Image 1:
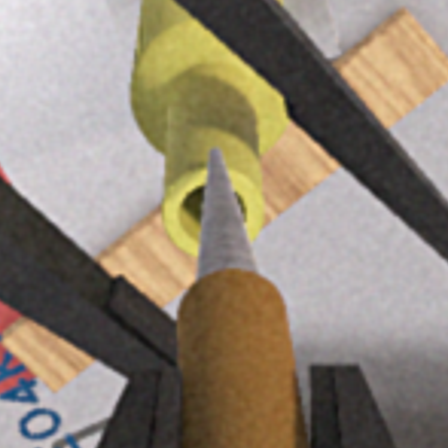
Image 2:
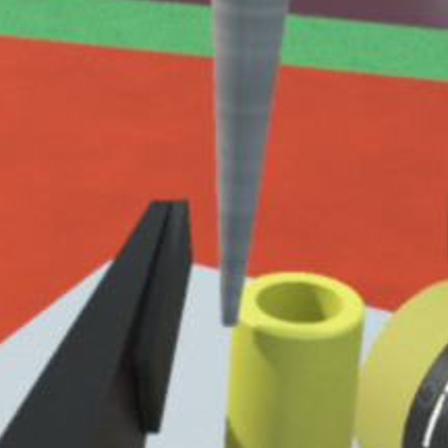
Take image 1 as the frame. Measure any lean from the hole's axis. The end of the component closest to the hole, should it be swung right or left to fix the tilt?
It should be swung right.

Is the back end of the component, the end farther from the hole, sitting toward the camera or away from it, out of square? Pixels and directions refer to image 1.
Away from it

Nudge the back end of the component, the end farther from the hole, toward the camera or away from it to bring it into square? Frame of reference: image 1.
Toward the camera

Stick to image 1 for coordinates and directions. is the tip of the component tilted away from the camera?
no

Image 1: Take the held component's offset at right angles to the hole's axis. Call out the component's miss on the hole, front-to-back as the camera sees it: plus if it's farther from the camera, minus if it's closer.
-9.5 mm

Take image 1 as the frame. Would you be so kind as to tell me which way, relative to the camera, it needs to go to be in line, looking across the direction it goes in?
Away from the camera

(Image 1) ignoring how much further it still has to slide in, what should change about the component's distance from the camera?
make it farther
